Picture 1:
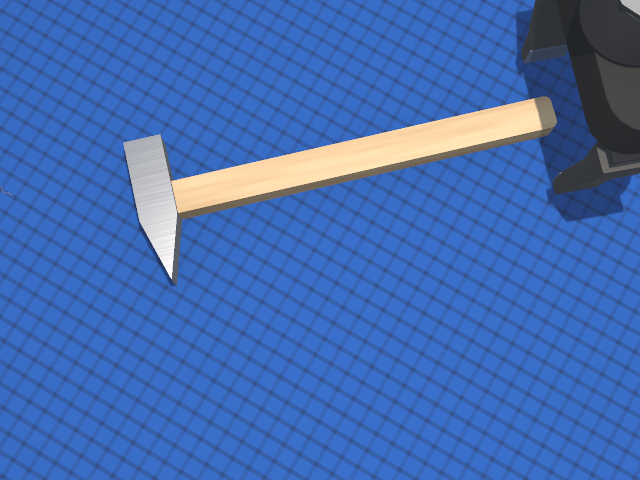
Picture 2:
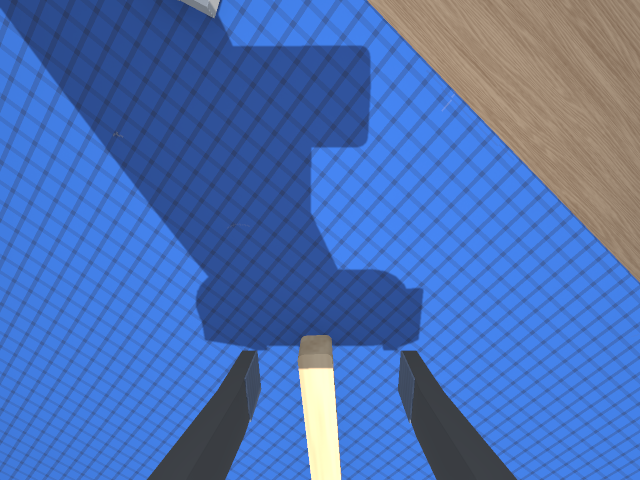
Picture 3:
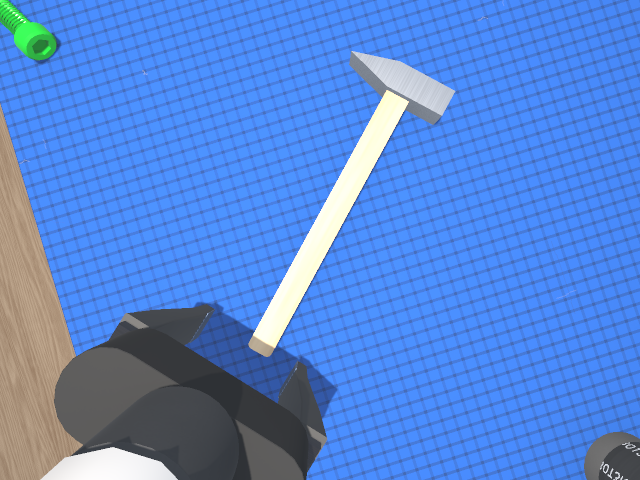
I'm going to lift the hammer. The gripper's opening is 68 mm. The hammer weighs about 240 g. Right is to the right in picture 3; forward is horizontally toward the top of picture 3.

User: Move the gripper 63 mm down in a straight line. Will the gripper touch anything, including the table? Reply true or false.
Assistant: true
